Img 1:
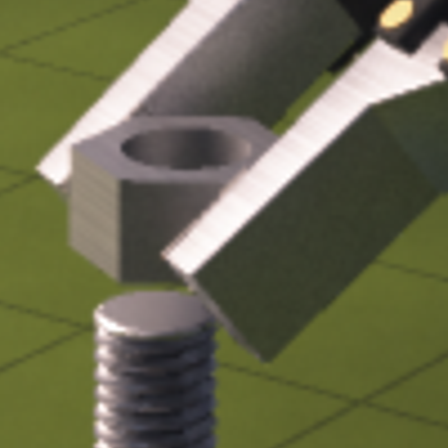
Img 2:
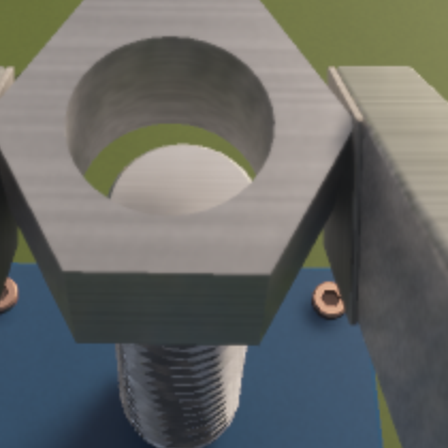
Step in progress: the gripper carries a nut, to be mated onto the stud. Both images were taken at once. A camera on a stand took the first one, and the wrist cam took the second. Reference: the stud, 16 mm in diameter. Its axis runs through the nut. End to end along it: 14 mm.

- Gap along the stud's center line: 7.9 mm

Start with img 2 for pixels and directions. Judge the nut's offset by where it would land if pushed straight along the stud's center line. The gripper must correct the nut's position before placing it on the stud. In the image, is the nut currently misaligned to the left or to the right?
To the left

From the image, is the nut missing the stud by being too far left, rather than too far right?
Yes
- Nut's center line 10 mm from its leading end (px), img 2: [169, 143]
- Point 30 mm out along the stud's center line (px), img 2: [186, 19]
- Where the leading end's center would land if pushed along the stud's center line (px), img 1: [185, 309]
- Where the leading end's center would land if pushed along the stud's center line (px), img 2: [170, 243]

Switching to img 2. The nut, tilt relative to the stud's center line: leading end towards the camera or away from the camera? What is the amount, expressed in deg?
0.0°
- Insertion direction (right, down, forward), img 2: [0.00, 0.66, 0.75]
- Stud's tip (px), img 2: [183, 210]
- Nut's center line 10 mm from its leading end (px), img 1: [185, 175]

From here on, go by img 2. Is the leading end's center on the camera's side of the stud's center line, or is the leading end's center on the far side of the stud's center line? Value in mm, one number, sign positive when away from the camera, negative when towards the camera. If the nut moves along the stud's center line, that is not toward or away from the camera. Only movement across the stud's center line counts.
-3.5
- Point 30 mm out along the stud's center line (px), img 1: [157, 84]
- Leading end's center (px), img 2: [170, 203]
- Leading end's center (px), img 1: [185, 250]
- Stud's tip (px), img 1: [156, 310]

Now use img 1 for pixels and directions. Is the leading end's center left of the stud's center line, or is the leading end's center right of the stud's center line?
Right
